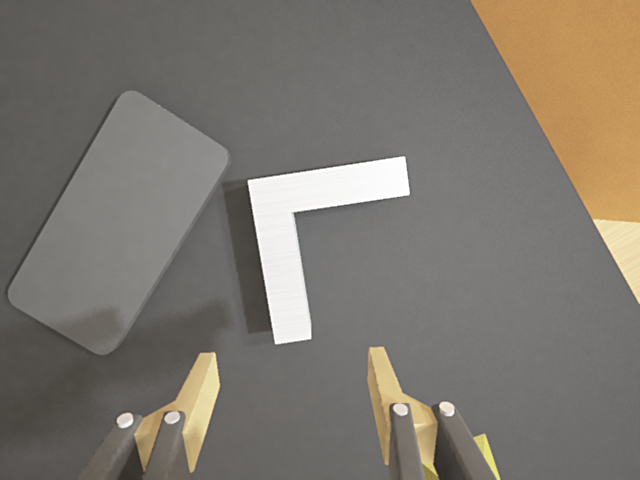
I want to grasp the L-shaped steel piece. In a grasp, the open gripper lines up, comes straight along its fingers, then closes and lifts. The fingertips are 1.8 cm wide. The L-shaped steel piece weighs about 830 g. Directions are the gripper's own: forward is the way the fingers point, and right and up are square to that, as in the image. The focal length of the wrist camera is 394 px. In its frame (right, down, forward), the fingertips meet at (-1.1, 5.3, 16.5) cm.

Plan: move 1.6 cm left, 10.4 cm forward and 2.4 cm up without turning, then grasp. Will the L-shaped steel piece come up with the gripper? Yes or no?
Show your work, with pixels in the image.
Open fingertips: (223, 232) and (322, 229)
Their height above the table: 1.4 cm
Way in: clear.
The fingers overlap it by 1.6 cm from their tips.
Width at the pads: 2.4 cm
Once gripped, the pads press on it head-on.
Weight: about 830 g
Center of mass: (307, 228)
The pads can hold that.
Answer: Yes

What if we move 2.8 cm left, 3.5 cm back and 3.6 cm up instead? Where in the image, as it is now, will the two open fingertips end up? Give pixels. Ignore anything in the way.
(84, 353) and (293, 346)

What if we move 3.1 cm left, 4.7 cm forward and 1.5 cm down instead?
(181, 336) and (298, 332)
